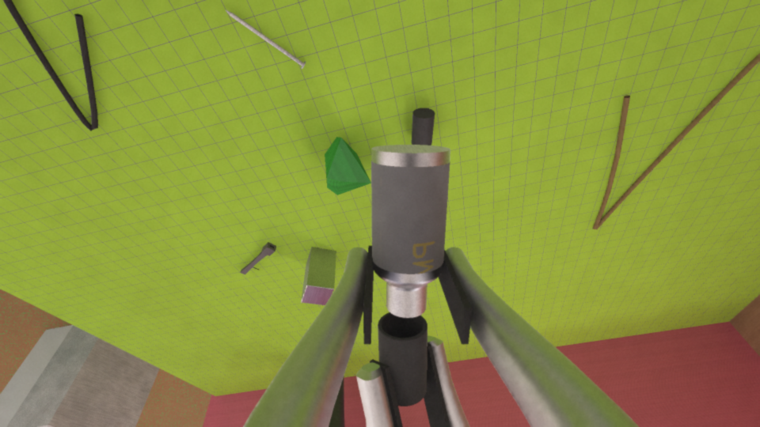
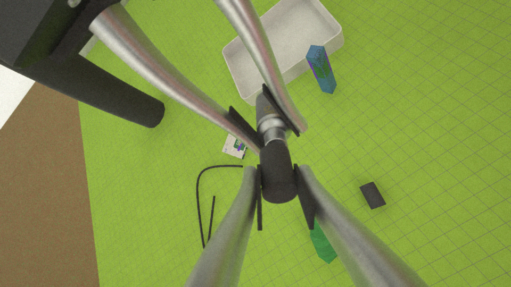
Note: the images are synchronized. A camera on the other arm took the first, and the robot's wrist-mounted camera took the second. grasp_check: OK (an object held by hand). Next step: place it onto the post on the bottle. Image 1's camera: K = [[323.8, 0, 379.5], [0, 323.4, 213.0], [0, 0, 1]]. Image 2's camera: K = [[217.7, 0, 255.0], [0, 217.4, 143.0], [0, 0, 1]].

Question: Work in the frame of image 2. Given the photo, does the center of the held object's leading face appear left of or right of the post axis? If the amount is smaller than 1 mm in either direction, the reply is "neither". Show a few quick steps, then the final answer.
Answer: Leading end at (274, 154), post at (276, 147)
Gap along the axis ≈ 6.7 mm
Pushed straight on, it lands at (273, 146)
Its miss has a component of 3.0 px left
Scale that way ≈ 1.54 px/mm
Offset = 3.0 / 1.54 = 1.9 mm
Final answer: Left
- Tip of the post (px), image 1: (406, 306)
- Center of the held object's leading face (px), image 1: (402, 323)
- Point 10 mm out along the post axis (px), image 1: (405, 328)
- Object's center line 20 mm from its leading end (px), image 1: (402, 366)
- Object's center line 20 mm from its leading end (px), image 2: (277, 178)
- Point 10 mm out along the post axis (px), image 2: (277, 158)
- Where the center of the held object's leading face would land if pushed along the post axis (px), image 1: (402, 308)
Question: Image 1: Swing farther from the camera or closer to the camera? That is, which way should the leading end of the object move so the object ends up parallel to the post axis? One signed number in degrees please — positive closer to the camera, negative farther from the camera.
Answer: 0
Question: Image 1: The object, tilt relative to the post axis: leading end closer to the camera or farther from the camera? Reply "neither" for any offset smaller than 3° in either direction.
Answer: neither
